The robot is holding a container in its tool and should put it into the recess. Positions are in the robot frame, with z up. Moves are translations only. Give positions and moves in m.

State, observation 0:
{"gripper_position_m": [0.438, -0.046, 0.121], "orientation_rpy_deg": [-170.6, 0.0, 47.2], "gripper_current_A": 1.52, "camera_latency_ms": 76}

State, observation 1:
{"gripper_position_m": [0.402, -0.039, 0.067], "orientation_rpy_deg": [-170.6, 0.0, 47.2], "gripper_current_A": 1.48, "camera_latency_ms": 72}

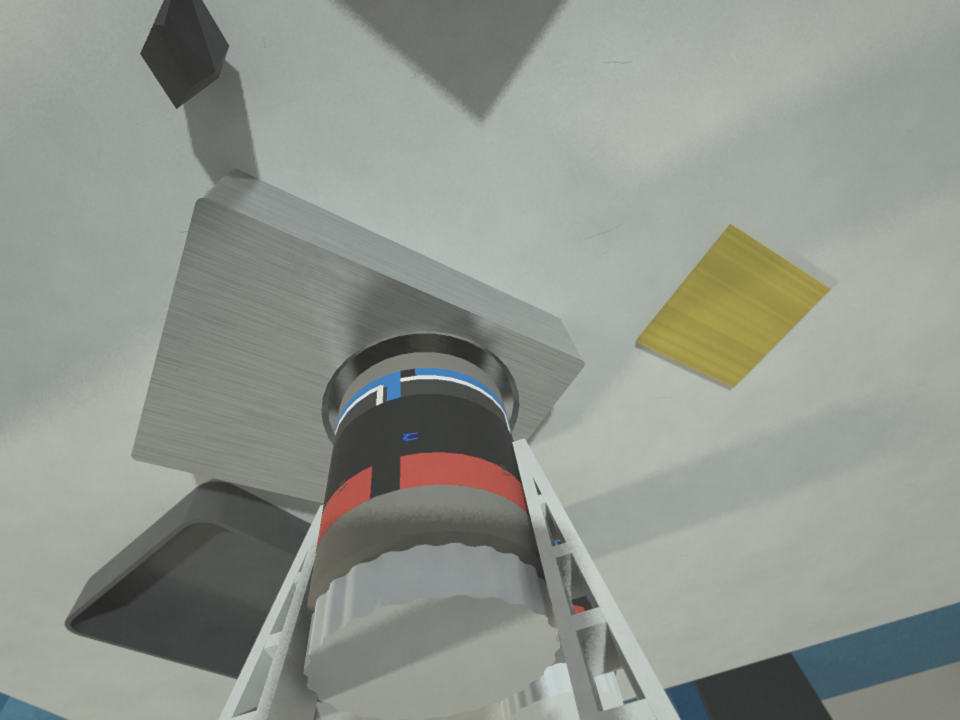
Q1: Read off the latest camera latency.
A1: 72 ms
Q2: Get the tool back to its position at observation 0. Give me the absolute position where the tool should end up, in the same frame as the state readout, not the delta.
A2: [0.438, -0.046, 0.121]
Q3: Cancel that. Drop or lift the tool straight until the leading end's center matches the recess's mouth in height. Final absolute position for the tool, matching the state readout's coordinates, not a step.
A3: [0.402, -0.039, 0.065]
